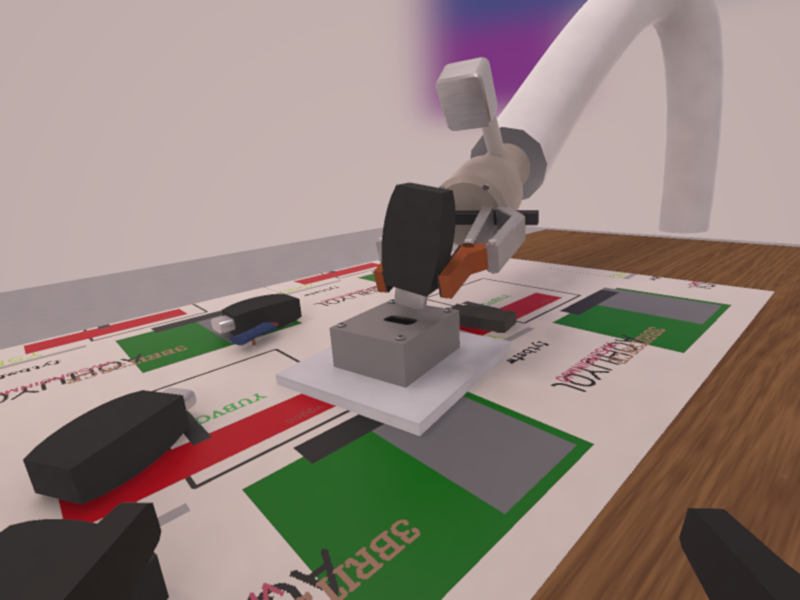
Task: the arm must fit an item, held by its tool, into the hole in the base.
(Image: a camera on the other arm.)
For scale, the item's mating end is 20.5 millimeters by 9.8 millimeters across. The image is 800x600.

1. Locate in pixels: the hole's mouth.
(400, 320)
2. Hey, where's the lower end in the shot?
(410, 303)
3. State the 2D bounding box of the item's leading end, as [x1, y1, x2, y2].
[394, 298, 425, 309]
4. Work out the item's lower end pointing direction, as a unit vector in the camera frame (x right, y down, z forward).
[-0.10, 0.91, 0.40]
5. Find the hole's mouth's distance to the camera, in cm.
27.5 cm
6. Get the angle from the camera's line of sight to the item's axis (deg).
66°
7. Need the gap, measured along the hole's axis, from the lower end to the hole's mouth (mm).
11.3 mm
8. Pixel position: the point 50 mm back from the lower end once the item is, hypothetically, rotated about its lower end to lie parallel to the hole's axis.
(405, 222)
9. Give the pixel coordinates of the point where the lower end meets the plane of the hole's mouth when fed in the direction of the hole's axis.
(410, 321)
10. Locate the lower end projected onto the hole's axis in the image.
(399, 303)
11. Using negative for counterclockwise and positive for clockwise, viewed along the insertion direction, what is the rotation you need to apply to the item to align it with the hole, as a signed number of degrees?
+8°
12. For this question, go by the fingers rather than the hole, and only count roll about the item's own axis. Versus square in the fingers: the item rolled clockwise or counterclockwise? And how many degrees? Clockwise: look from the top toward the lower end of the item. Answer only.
0°
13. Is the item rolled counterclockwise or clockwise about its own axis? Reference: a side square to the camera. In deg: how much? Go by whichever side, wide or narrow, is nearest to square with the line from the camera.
Clockwise, 24°
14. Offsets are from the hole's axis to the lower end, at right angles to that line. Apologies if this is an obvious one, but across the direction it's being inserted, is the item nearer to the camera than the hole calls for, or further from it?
nearer
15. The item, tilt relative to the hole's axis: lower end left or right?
Left
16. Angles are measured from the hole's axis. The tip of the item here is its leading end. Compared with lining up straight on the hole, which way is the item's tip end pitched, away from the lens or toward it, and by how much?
Away from the lens, 7°
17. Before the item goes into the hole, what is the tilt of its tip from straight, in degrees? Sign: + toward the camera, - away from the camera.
-7°
